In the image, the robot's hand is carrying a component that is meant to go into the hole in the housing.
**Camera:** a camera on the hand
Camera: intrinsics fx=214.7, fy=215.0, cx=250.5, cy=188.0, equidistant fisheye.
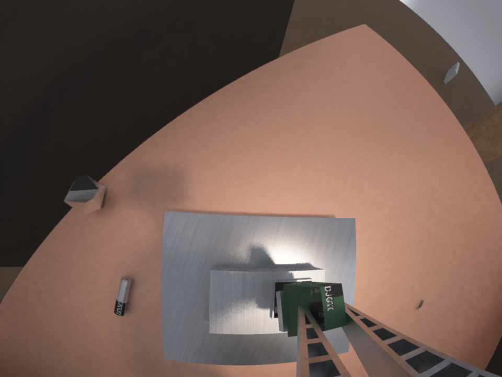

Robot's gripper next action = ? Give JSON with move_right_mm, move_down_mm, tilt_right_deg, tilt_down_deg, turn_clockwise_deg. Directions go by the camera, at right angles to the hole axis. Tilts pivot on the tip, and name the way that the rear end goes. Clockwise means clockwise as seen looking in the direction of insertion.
{"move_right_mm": 5.6, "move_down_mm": -0.2, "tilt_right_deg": -5, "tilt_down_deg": 17, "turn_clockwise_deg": 3}
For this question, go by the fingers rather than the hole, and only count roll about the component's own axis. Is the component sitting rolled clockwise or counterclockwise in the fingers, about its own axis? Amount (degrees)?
counterclockwise, 3°
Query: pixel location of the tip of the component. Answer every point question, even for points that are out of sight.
[295, 309]
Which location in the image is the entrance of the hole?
[293, 299]
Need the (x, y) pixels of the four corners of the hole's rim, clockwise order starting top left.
[276, 283], [310, 281], [308, 314], [274, 317]
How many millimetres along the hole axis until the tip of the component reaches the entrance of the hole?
27 mm
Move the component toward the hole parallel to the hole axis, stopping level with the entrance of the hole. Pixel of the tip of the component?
[286, 300]
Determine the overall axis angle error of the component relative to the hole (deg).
18°
